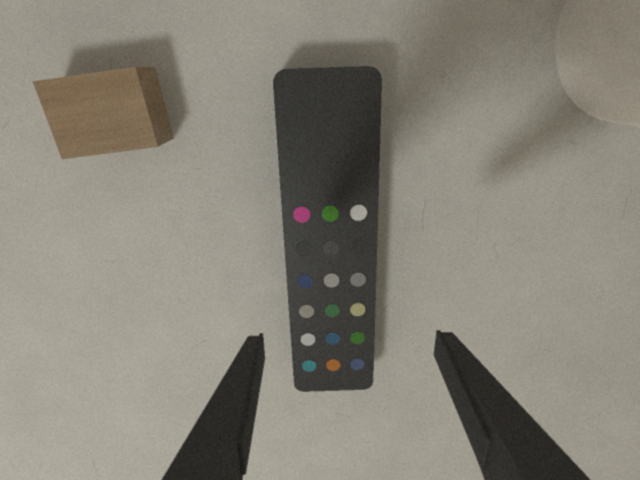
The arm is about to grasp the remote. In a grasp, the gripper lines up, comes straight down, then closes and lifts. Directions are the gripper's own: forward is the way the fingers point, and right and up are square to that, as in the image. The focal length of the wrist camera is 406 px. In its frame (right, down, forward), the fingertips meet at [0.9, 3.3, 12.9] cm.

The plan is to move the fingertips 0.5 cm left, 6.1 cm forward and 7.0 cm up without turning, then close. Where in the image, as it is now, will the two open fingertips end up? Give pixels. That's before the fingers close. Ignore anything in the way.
[258, 99] and [396, 97]

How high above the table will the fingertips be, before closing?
1.2 cm

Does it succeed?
Yes.
